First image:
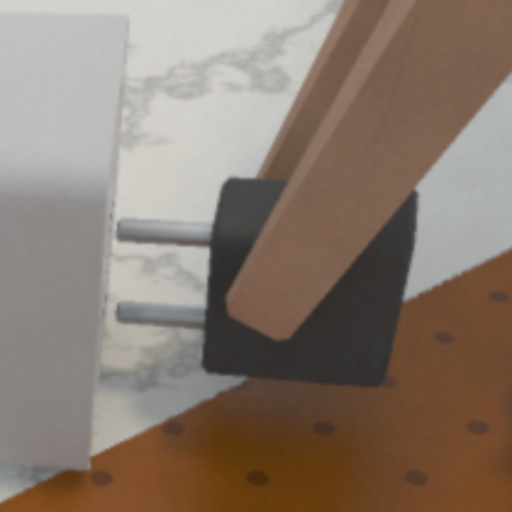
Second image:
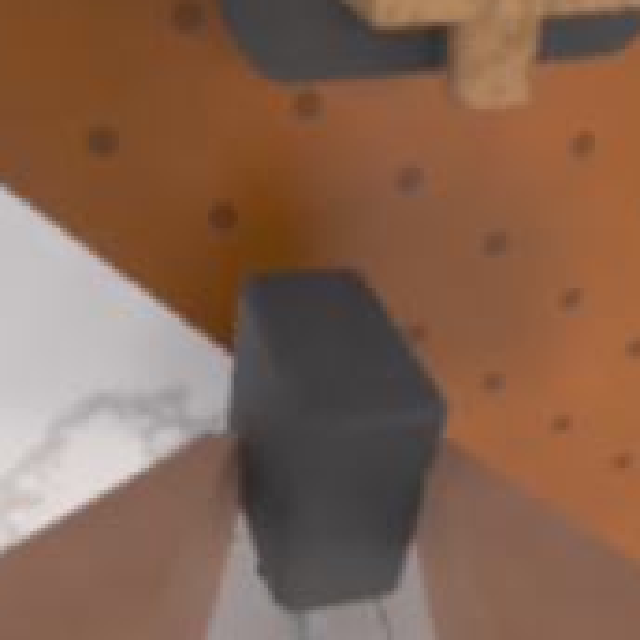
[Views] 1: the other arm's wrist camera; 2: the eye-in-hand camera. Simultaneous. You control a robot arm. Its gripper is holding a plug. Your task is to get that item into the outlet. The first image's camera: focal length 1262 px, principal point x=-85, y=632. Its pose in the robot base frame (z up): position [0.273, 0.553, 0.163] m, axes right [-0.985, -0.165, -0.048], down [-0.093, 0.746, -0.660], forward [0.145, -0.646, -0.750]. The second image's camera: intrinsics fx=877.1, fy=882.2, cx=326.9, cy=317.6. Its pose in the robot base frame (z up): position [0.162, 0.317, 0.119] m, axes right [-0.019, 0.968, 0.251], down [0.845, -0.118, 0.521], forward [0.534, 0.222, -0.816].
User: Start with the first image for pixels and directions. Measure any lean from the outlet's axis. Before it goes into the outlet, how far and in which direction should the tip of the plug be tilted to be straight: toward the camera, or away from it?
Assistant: 7° toward the camera

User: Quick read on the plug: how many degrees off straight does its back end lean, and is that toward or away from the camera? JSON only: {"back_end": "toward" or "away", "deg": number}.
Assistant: {"back_end": "toward", "deg": 7}

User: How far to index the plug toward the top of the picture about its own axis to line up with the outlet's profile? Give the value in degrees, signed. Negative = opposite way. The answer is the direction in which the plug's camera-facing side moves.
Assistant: 4

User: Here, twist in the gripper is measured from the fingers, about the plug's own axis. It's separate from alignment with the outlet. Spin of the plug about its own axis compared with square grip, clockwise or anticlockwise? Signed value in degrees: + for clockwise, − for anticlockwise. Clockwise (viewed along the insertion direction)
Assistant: -20
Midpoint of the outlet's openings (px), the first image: x=108, y=261
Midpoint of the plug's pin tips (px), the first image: x=117, y=272
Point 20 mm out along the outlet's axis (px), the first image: x=213, y=266
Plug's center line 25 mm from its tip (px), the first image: x=249, y=280
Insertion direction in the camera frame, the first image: [-0.99, -0.09, 0.14]
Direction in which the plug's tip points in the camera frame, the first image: [-0.96, -0.14, 0.26]
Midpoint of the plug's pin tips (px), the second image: x=291, y=595
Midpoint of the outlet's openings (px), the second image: x=287, y=612
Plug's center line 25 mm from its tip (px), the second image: x=311, y=483
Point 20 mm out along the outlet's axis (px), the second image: x=286, y=522
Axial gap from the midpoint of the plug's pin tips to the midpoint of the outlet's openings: 0.19 cm
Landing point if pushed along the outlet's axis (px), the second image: x=291, y=603
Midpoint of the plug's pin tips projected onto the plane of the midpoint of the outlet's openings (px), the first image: x=107, y=271

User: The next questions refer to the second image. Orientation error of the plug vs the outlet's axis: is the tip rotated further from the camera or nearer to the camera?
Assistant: Further

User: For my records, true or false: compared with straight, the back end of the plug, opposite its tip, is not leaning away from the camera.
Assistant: True
